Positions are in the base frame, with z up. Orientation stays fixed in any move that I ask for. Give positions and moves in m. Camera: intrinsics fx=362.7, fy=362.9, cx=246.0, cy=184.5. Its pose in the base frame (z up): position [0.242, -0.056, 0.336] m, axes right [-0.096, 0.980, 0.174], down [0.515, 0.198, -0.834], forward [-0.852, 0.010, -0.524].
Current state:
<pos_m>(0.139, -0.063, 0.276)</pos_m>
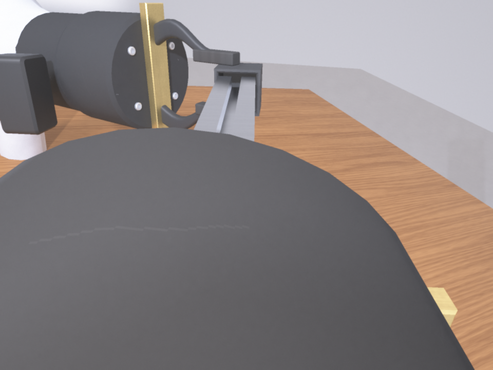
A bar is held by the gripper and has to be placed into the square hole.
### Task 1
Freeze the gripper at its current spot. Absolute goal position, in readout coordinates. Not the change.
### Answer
(0.139, -0.063, 0.276)

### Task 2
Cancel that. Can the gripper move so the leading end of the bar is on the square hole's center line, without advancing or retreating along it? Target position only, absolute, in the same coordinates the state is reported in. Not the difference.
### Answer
(0.139, -0.063, 0.276)
